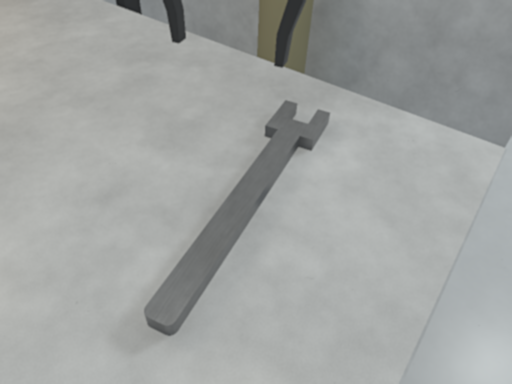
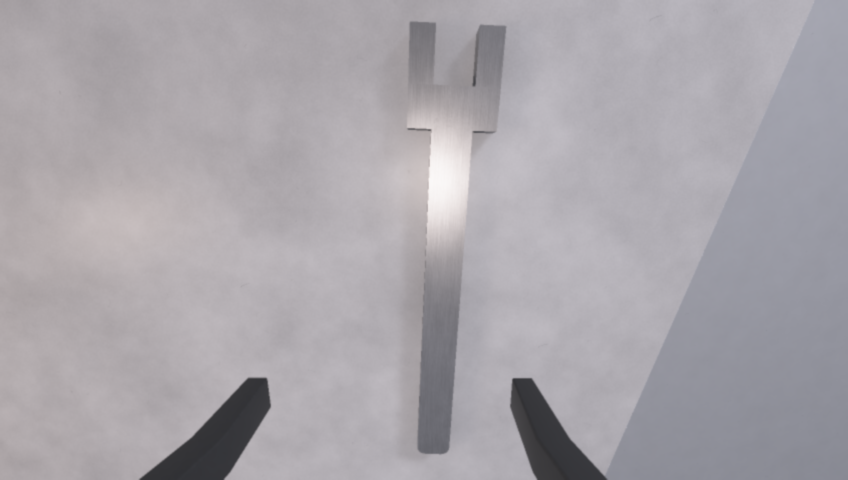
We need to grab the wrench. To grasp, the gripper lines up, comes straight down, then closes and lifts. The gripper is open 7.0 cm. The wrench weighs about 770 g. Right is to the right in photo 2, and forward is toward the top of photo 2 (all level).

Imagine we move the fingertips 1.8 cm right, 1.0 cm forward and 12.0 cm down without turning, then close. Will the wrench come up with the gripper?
Yes
